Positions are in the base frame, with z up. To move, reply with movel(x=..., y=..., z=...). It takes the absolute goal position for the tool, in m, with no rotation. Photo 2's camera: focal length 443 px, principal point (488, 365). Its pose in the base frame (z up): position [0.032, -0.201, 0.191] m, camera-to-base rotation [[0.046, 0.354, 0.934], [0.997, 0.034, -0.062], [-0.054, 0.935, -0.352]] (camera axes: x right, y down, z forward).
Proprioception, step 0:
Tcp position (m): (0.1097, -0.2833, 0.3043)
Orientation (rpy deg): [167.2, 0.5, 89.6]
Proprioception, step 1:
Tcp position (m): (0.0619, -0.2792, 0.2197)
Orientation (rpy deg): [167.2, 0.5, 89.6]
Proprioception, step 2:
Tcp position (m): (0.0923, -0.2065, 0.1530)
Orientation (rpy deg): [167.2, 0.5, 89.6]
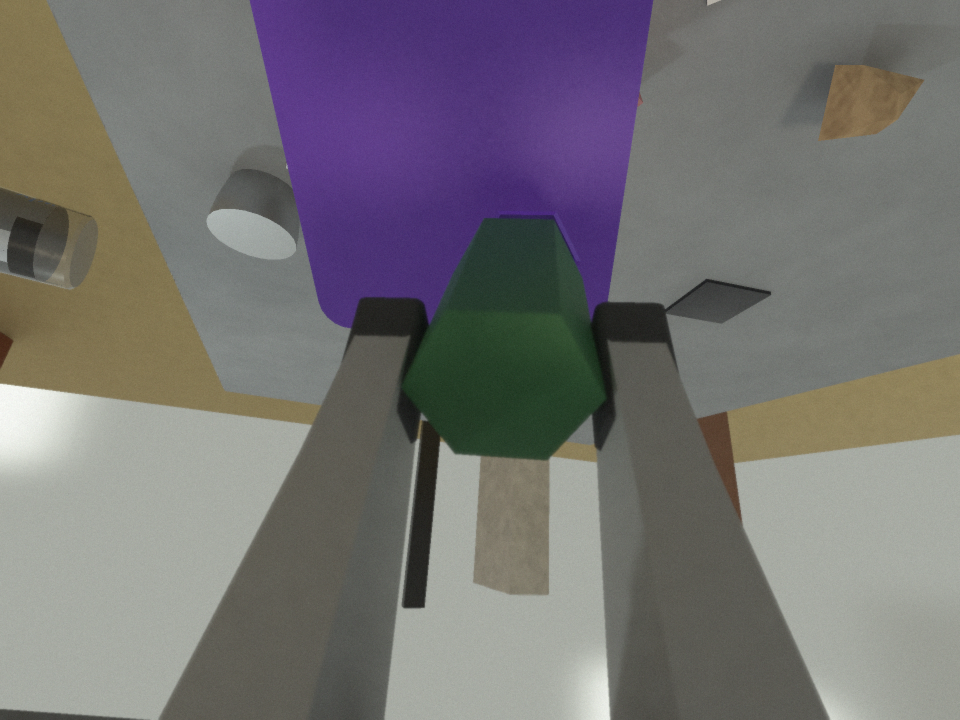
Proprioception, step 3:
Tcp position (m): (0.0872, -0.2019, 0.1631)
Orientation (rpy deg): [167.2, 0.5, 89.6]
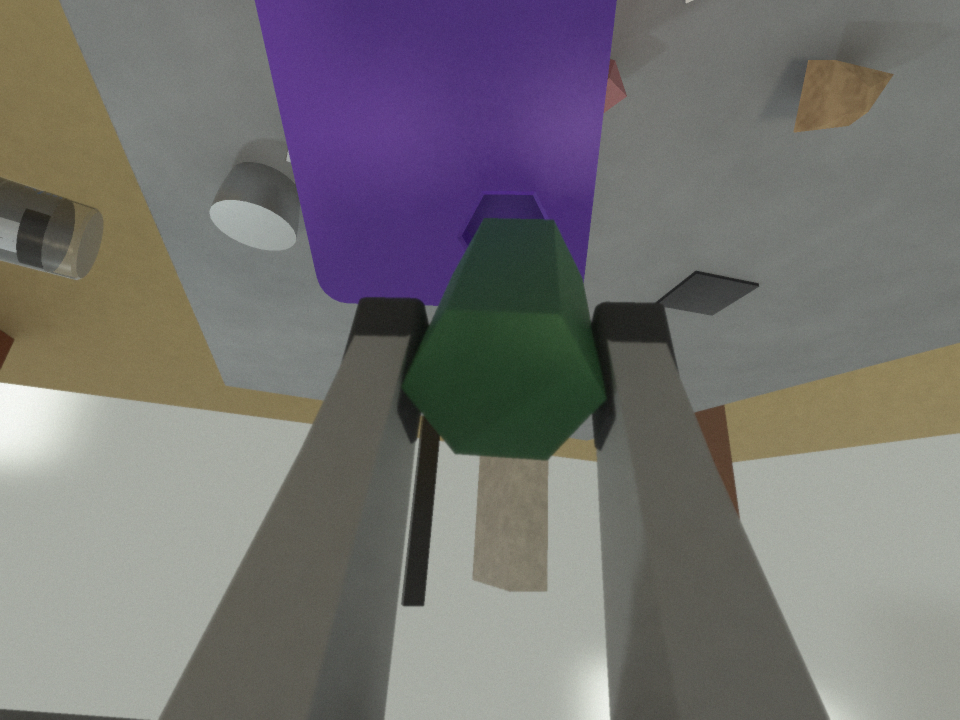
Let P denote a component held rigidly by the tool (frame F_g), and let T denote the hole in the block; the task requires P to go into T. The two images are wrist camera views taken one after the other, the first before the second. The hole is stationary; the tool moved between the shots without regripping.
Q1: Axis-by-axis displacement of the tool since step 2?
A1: (-0.0051, 0.0046, 0.0101)

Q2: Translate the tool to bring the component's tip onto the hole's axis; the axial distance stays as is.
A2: movel(x=0.0906, y=-0.2048, z=0.1657)
